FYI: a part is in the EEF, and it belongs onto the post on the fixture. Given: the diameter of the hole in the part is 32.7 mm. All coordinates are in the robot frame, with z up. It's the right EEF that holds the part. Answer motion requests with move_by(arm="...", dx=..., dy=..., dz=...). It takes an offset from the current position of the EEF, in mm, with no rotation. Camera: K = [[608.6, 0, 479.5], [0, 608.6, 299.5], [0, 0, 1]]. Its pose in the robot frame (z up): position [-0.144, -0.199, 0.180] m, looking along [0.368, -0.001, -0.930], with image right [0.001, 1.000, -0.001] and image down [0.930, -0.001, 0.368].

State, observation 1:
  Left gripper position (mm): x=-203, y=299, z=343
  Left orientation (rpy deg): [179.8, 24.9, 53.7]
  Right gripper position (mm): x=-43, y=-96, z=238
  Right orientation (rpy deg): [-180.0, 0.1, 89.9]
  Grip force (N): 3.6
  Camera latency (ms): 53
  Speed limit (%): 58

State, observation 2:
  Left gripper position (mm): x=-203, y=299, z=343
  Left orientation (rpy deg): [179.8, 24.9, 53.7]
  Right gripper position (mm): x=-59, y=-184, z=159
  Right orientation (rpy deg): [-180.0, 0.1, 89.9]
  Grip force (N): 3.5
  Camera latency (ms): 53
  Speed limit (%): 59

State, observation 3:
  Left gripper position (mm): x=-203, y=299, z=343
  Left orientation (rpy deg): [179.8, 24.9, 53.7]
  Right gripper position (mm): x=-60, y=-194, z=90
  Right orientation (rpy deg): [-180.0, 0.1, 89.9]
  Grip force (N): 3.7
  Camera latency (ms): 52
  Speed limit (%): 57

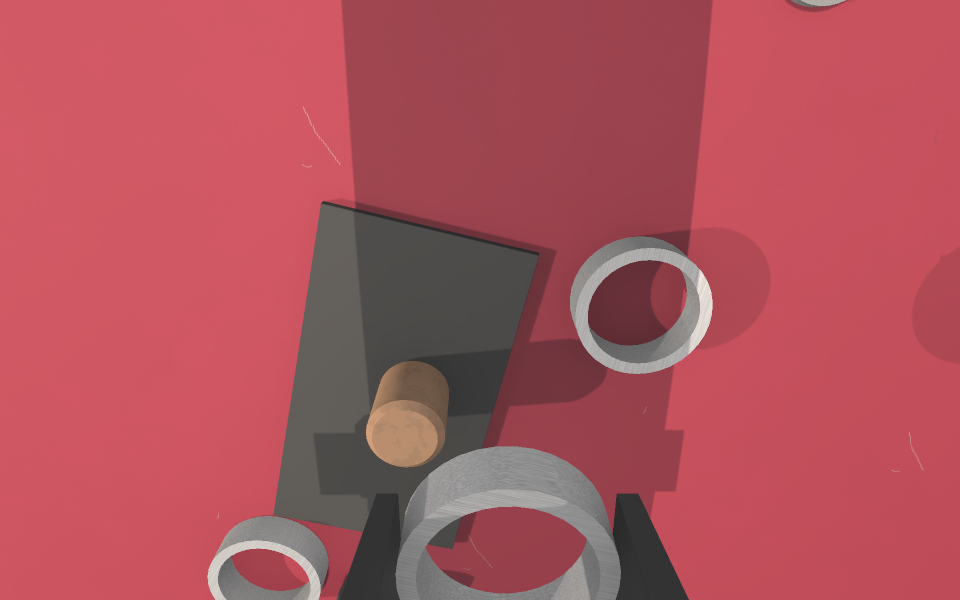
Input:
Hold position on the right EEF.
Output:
move_by(arm="right", dx=0, dy=0, dz=0)
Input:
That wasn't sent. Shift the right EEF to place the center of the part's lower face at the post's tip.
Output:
move_by(arm="right", dx=13, dy=-26, dz=-51)
